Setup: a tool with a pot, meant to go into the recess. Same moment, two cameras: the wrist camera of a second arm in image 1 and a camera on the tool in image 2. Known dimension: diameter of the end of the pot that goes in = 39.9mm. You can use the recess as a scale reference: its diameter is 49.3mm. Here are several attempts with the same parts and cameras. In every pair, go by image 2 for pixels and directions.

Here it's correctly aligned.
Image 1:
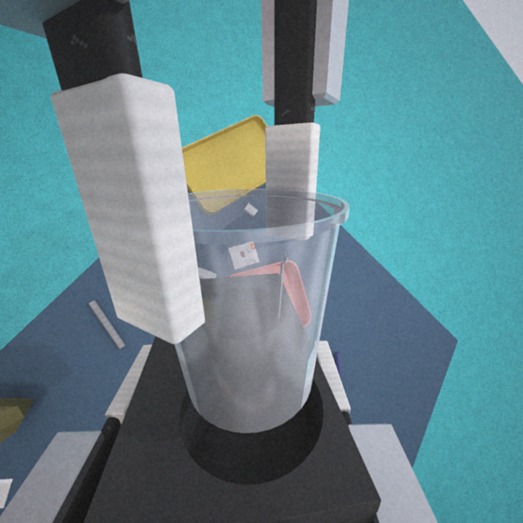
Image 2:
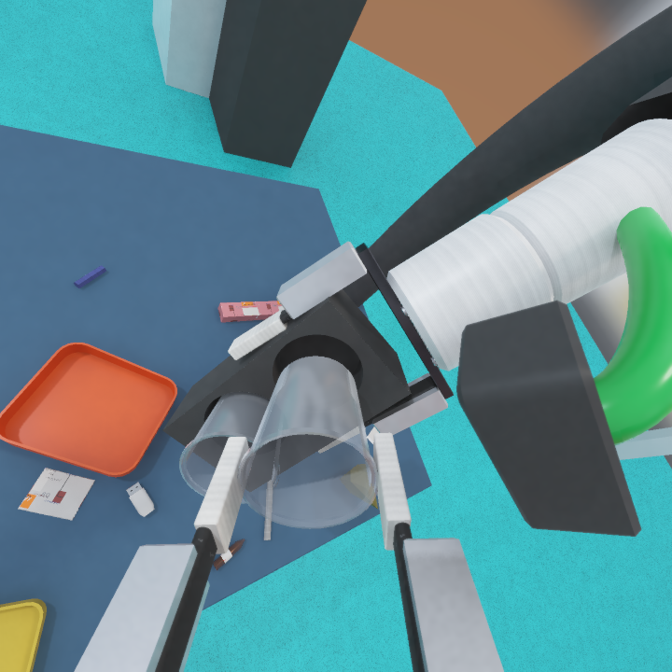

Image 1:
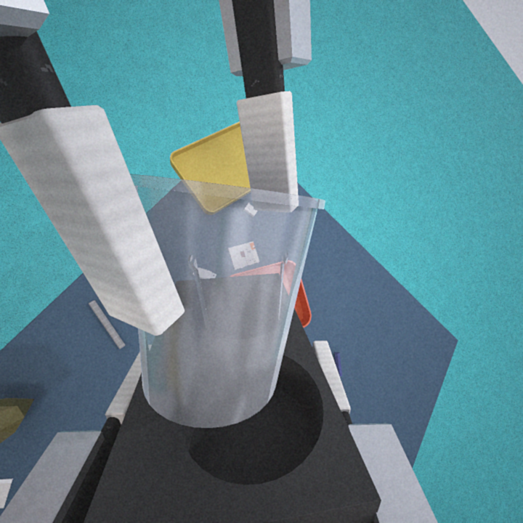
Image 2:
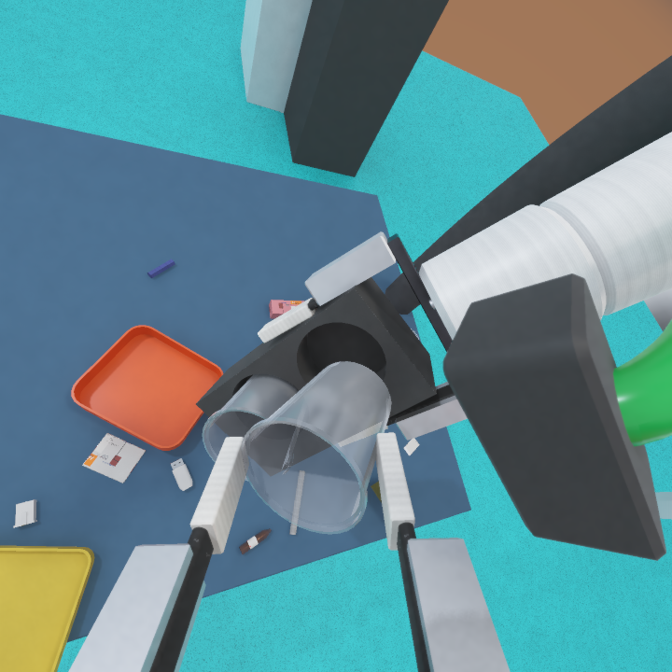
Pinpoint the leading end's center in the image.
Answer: (352, 397)
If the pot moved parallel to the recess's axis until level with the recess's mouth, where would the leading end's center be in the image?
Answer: (356, 378)
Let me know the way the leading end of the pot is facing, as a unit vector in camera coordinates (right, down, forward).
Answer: [0.39, -0.37, 0.85]
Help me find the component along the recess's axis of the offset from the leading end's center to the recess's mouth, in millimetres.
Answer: 17.3

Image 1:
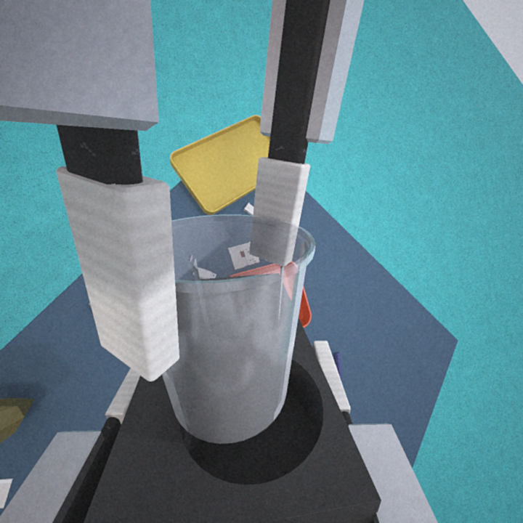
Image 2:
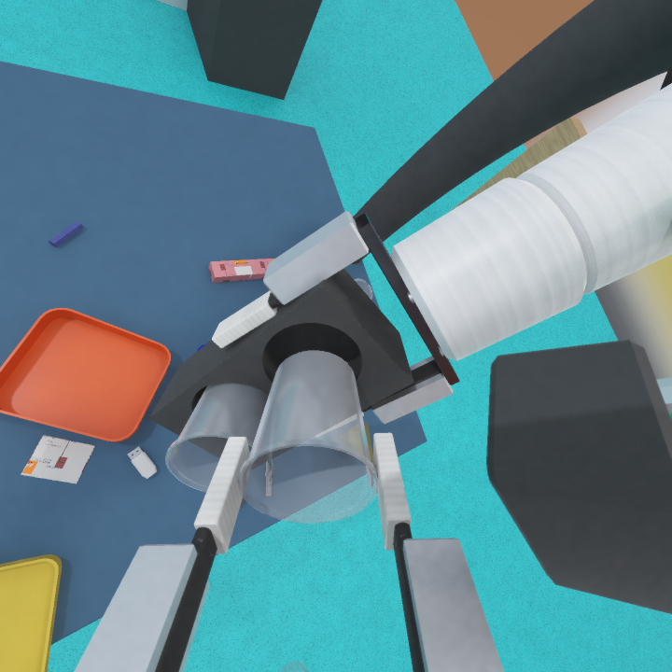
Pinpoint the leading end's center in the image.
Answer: (315, 382)
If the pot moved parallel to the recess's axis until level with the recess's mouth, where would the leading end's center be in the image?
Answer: (315, 376)
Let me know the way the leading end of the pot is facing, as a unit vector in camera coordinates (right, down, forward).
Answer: [-0.01, -0.56, 0.83]
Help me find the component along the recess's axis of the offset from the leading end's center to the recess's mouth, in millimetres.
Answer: 4.2
